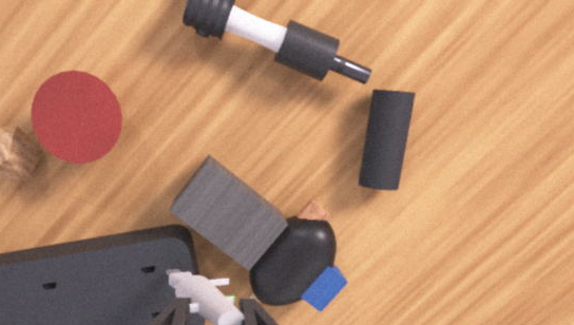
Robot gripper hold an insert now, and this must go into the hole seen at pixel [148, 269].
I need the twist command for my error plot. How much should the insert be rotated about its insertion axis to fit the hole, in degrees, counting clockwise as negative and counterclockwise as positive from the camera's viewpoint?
11°
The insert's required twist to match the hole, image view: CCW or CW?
CCW
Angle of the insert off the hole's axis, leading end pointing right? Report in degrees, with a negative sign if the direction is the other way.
-18
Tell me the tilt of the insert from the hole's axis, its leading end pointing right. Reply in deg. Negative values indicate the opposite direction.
-18
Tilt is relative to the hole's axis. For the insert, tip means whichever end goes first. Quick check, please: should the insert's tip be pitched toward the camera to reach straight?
Yes
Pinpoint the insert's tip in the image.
(170, 271)
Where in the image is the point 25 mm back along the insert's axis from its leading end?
(193, 290)
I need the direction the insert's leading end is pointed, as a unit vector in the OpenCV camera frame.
[-0.35, -0.18, 0.92]
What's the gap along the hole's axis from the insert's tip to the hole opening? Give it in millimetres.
0.7 mm
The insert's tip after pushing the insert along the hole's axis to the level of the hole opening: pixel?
(170, 270)
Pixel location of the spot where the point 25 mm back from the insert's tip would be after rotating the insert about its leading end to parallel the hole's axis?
(163, 299)
